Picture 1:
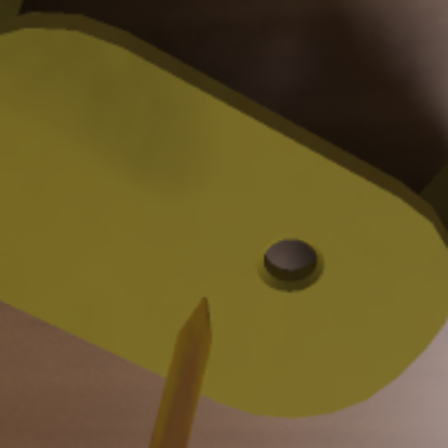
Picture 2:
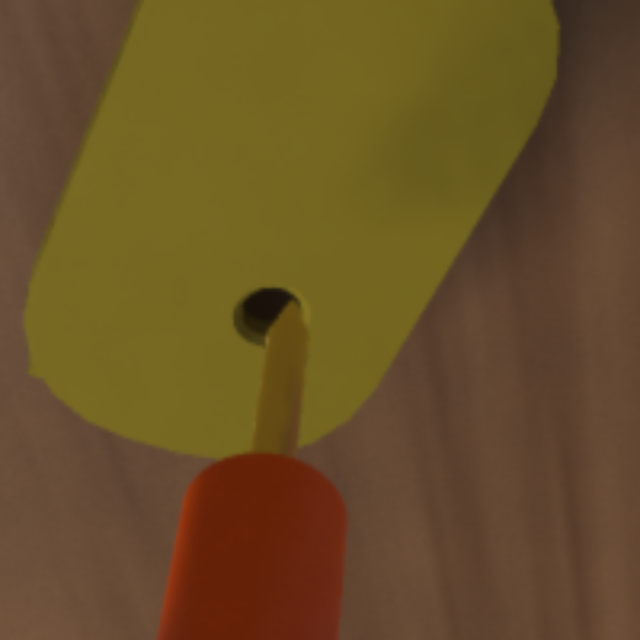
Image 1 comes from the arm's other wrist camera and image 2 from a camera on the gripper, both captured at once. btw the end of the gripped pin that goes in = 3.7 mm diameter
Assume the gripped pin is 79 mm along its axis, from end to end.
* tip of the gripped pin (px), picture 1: (205, 298)
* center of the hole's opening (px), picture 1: (290, 265)
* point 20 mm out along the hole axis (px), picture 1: (279, 395)
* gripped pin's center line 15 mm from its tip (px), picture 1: (177, 411)
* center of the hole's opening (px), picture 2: (271, 316)
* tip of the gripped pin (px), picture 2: (293, 302)
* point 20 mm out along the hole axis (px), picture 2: (279, 462)
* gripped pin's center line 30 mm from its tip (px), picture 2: (262, 528)
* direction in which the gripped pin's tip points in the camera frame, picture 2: [0.11, -0.65, 0.75]
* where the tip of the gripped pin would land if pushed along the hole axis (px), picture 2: (288, 240)
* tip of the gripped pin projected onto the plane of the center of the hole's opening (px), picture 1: (212, 243)
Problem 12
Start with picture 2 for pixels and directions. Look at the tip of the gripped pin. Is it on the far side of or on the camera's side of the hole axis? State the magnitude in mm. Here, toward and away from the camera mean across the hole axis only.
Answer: camera's side, 8.6 mm
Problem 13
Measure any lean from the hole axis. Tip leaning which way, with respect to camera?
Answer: Away from the camera.
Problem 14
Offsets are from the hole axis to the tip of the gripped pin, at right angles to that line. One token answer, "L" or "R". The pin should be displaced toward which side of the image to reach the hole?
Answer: L
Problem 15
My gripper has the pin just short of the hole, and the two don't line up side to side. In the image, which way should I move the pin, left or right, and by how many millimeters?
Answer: Left, 2.0 mm
